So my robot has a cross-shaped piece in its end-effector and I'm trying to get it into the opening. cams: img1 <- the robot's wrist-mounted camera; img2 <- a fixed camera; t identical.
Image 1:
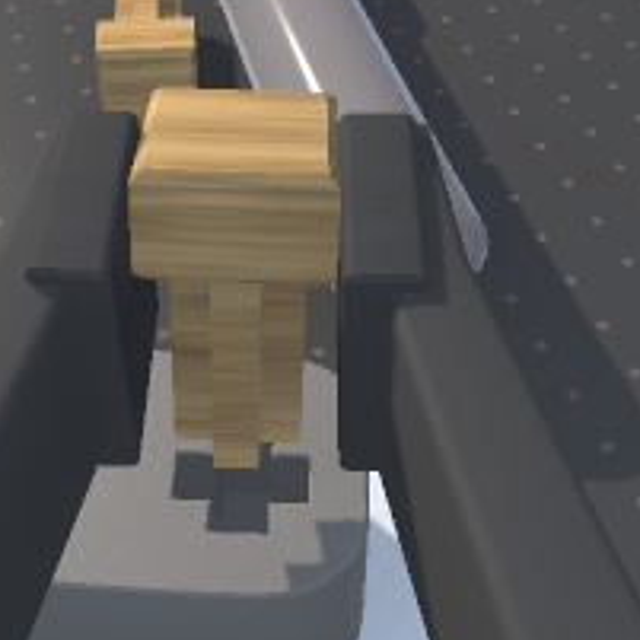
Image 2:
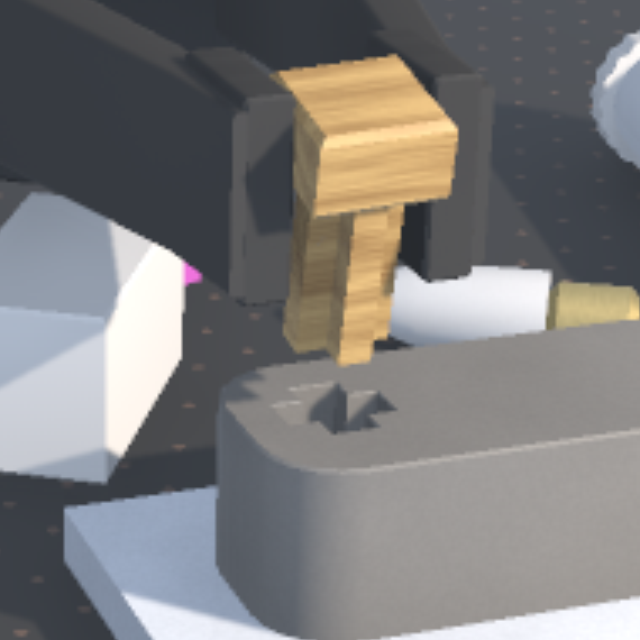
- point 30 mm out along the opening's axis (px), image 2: (342, 177)
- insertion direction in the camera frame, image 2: [0.00, 0.91, 0.42]
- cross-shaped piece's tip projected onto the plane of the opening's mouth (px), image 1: (242, 479)

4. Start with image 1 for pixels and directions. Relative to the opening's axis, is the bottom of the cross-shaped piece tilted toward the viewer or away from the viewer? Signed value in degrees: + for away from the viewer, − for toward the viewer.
-12.0
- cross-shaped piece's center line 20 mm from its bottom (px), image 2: (350, 196)

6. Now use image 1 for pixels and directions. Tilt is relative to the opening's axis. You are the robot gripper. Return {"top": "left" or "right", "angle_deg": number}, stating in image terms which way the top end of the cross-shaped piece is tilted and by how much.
{"top": "right", "angle_deg": 2.9}
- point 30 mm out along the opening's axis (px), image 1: (228, 286)
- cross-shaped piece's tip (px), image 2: (335, 335)
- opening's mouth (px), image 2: (333, 407)
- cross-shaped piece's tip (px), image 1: (238, 427)
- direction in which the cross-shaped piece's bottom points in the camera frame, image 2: [-0.04, 0.80, 0.60]
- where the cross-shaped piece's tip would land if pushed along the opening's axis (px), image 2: (332, 406)
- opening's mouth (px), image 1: (242, 477)
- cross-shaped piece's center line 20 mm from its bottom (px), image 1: (238, 262)
